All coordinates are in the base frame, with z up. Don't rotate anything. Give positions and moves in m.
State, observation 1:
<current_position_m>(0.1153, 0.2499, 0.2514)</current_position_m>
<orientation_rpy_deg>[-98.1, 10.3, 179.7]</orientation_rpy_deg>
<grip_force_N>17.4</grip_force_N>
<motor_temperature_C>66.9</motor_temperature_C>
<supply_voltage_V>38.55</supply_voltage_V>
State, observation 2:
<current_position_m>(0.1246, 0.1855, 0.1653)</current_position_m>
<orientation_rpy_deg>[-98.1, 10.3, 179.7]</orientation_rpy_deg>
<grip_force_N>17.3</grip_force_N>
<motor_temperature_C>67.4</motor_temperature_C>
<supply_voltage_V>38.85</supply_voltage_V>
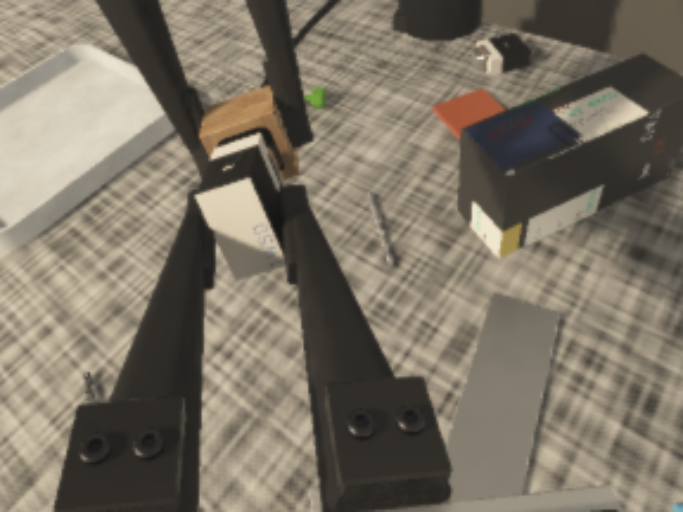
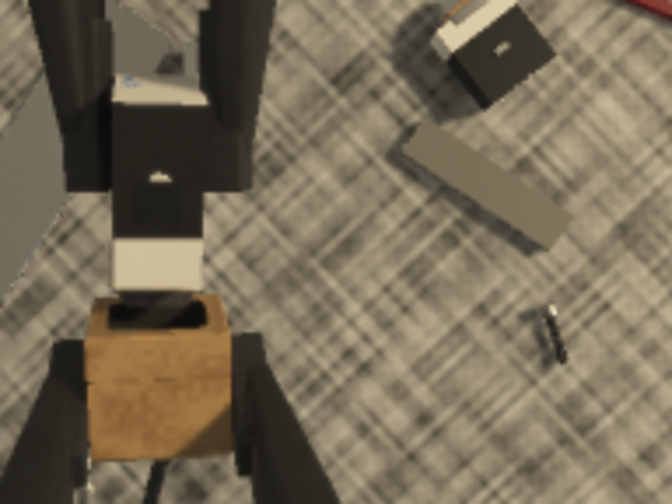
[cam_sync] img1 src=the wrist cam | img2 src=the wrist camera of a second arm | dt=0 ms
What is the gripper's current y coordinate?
0.1855 m
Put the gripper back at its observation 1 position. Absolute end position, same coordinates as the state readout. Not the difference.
(0.1153, 0.2499, 0.2514)
